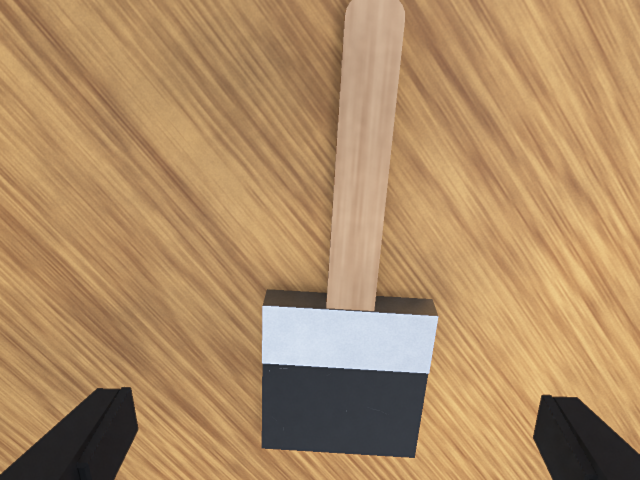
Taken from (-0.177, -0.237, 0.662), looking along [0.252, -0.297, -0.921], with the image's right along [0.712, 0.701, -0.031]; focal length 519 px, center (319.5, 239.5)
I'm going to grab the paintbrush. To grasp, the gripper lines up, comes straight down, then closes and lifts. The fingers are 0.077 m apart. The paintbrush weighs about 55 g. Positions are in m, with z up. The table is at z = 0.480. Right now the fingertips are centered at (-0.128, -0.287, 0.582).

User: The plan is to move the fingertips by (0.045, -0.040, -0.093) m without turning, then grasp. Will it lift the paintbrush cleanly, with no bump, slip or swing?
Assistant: Yes.
